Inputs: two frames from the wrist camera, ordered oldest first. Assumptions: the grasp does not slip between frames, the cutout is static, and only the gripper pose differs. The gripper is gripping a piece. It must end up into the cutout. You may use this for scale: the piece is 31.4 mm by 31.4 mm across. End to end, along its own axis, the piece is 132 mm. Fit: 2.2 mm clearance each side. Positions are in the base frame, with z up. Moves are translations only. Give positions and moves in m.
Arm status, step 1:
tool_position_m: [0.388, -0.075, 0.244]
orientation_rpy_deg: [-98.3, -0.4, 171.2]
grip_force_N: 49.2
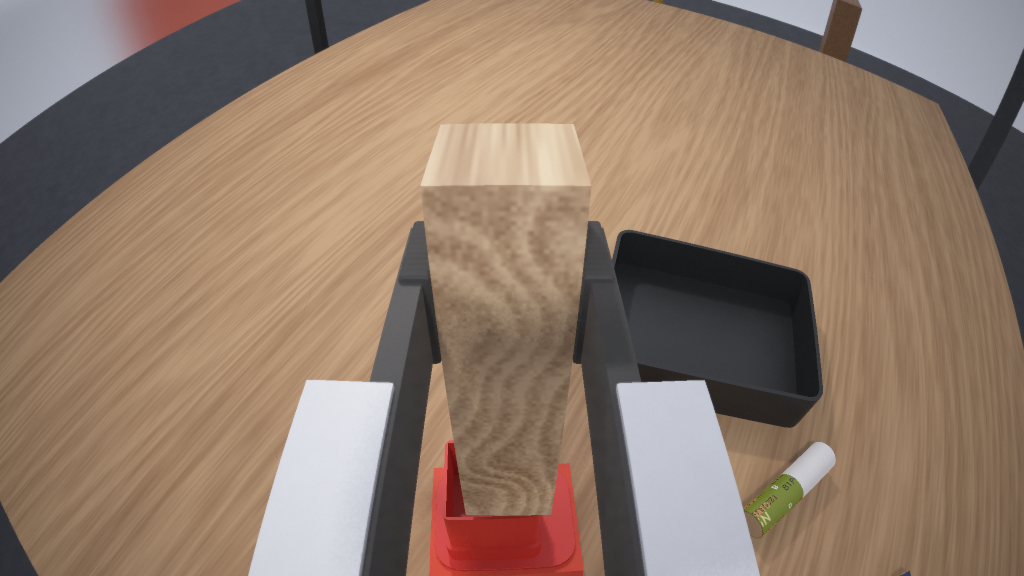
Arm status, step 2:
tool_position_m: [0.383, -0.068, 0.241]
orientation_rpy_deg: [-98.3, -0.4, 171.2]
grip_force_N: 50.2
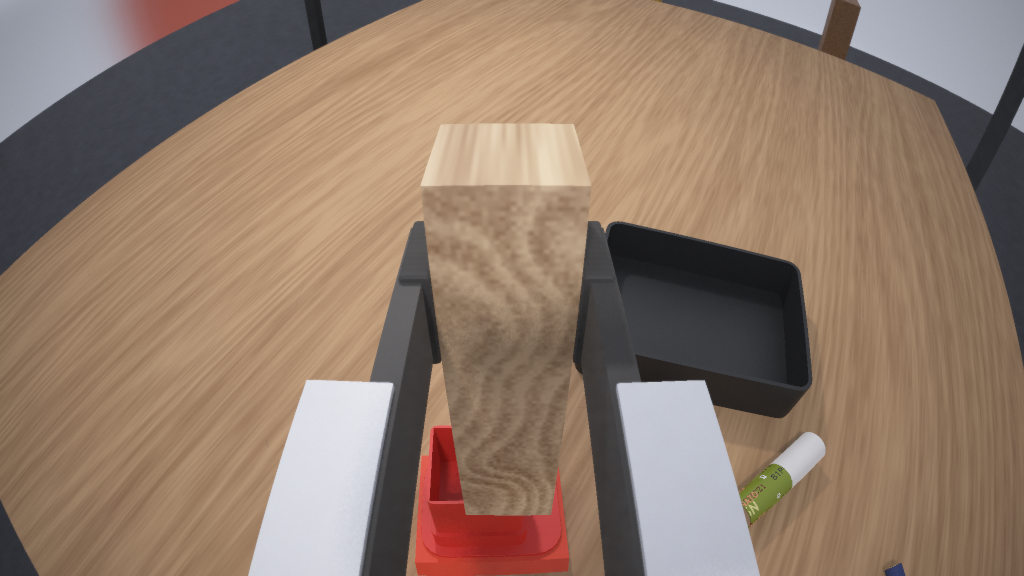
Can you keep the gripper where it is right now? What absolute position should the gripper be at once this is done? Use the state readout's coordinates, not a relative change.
[0.383, -0.068, 0.241]
